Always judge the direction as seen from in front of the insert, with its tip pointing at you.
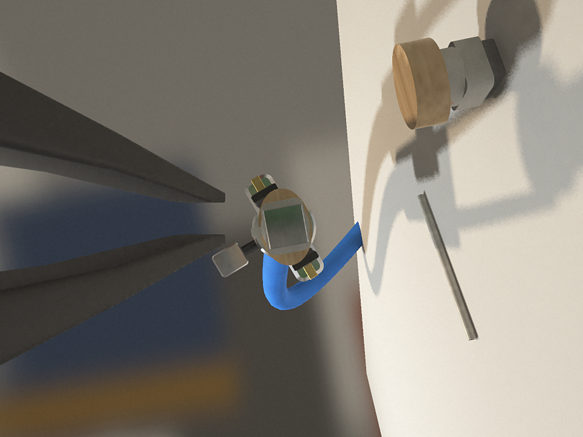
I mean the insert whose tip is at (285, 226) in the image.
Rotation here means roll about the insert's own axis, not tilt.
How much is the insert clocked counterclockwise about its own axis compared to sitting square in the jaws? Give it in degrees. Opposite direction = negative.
-21
